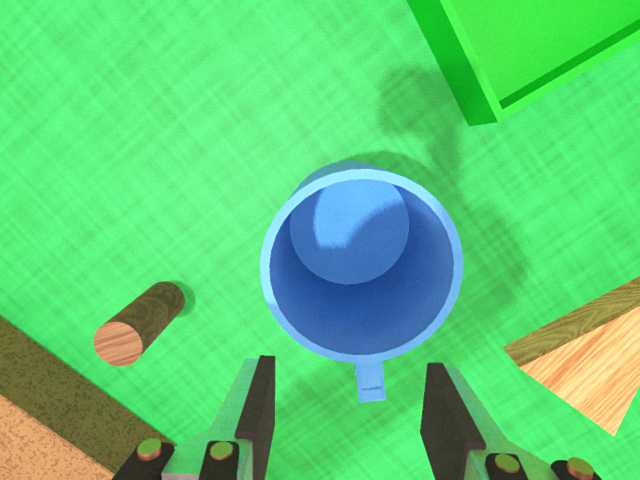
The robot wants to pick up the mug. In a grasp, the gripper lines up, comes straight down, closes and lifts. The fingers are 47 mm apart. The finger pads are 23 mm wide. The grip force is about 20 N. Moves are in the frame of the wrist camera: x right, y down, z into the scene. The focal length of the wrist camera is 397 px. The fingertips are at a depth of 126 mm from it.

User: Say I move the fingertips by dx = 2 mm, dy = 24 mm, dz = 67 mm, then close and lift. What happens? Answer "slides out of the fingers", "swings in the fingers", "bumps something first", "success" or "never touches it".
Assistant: success

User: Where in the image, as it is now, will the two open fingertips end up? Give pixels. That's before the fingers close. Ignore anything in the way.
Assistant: (294, 387) and (391, 391)

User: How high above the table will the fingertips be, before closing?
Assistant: 59 mm

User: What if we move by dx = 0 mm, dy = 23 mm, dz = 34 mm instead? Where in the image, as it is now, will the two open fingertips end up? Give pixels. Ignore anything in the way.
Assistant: (284, 417) and (401, 422)

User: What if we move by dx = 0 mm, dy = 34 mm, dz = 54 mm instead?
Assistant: (288, 421) and (392, 426)

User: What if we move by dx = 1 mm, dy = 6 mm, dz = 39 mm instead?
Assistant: (287, 371) and (400, 376)

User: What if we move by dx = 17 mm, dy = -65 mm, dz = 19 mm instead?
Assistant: (328, 195) and (457, 200)
